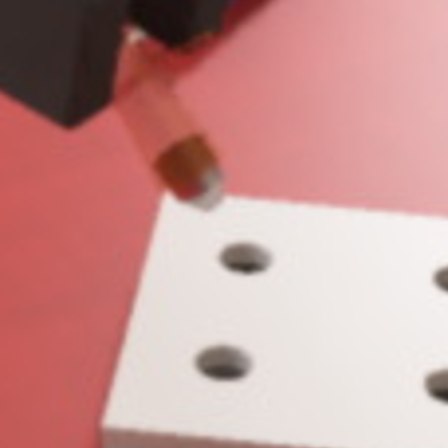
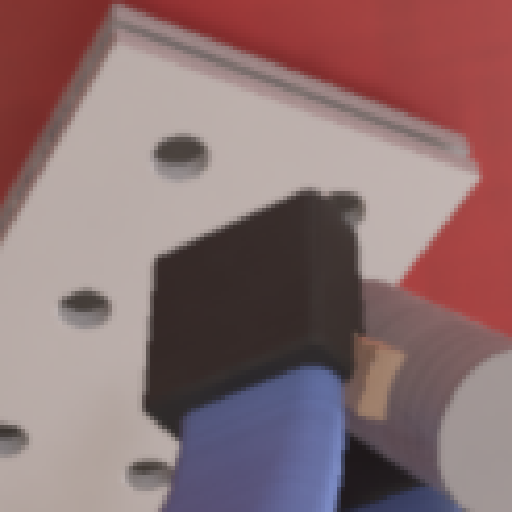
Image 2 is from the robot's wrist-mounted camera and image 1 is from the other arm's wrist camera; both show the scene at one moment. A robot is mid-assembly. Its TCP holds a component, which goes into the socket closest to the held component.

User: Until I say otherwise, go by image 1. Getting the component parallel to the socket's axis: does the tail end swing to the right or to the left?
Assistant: Right
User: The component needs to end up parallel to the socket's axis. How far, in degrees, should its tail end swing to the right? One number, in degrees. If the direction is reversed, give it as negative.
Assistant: 33.1
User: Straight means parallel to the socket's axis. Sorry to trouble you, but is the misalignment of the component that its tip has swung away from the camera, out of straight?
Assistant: No
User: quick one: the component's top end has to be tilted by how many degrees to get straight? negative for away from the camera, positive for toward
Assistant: +9.0°
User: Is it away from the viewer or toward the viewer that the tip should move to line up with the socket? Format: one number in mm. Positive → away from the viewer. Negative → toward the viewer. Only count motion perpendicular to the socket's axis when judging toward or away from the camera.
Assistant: -2.2
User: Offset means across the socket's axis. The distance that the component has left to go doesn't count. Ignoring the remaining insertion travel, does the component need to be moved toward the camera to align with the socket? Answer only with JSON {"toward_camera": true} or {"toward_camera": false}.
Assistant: {"toward_camera": true}
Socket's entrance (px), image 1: (224, 362)
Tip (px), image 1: (213, 205)
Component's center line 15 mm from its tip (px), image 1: (146, 103)
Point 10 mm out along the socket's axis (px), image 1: (227, 296)
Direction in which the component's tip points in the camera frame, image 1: [0.48, 0.79, 0.38]
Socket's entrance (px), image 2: (179, 158)
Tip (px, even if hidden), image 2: (220, 272)
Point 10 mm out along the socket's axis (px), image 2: (186, 213)
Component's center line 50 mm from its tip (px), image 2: (487, 420)
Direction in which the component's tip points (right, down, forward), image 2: [-0.43, -0.10, 0.90]
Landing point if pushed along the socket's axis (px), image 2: (203, 149)
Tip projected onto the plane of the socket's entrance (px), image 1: (206, 351)
